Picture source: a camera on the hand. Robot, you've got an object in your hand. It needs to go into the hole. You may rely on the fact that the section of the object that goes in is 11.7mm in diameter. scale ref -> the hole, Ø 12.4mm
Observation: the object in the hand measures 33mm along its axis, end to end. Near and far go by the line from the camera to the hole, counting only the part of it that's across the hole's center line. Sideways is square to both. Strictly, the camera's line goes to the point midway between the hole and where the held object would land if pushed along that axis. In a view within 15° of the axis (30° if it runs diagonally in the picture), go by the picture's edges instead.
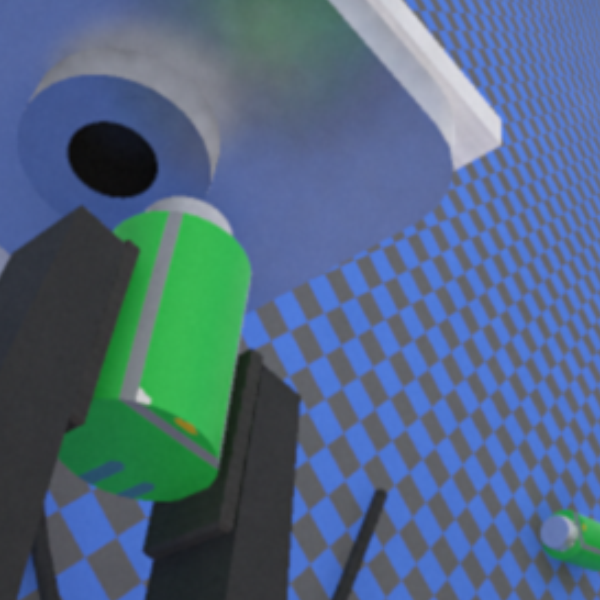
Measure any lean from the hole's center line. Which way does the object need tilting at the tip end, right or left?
Right

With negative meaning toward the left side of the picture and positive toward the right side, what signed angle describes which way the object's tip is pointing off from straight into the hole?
-2°

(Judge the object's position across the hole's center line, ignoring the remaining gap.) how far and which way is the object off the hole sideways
12 mm right

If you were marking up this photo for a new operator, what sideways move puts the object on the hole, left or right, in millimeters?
Left, 12 mm
